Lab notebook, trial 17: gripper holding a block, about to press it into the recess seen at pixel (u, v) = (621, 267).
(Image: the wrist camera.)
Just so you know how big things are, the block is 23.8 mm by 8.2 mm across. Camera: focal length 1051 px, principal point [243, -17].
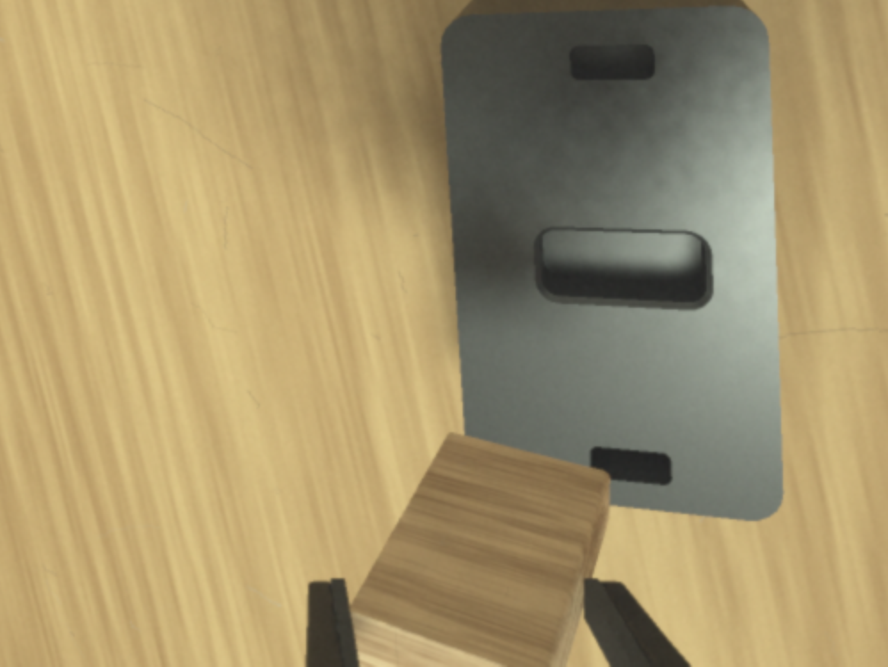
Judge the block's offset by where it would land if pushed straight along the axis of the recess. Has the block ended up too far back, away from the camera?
Yes
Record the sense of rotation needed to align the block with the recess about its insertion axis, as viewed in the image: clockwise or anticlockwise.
anticlockwise
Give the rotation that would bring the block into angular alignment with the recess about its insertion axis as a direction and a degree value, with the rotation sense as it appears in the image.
anticlockwise 4 deg
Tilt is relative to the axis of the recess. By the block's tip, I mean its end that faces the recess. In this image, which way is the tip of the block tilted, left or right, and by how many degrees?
Right, 10 degrees
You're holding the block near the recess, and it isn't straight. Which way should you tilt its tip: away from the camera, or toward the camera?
away
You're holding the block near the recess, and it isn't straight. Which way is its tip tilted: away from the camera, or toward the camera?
toward
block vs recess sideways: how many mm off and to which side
13.2 mm, left
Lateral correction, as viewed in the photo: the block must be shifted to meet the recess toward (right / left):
Right
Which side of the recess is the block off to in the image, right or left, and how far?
Left, 13.2 mm
